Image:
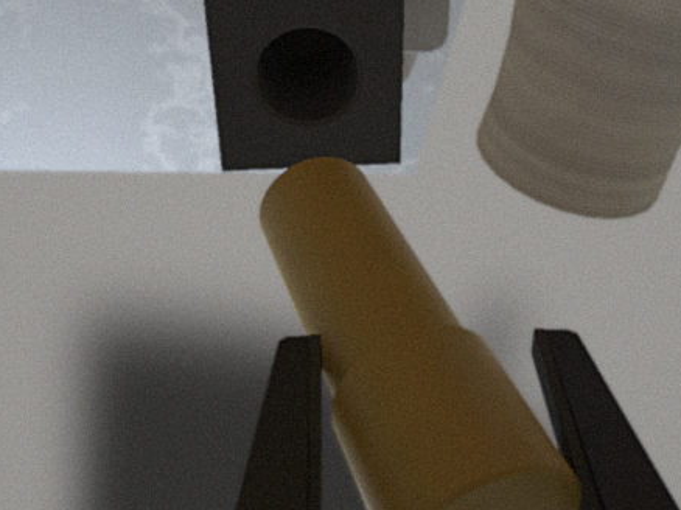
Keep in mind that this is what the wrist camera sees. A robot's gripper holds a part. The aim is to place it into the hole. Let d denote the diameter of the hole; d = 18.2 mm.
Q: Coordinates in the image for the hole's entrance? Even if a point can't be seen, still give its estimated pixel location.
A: (307, 77)
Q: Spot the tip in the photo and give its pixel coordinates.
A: (316, 207)
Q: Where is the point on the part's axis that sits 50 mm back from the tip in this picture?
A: (451, 463)
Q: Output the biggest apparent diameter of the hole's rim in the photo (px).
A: 103 px
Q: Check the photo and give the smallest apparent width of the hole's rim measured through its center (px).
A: 93 px
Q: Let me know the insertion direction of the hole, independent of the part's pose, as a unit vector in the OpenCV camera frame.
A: [-0.06, -0.54, 0.84]
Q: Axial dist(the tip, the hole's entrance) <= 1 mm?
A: no
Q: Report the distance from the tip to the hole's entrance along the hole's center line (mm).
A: 29.9 mm
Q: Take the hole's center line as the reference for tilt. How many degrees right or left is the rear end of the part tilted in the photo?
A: 15° right.
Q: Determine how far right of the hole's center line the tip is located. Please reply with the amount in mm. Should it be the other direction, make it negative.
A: 0.2
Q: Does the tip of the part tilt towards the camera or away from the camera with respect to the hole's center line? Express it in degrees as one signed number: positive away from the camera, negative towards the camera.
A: -1
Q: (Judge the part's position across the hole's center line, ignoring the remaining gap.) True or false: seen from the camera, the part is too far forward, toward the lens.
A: False
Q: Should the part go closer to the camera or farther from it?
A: Closer
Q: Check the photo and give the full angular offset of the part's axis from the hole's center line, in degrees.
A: 15 degrees
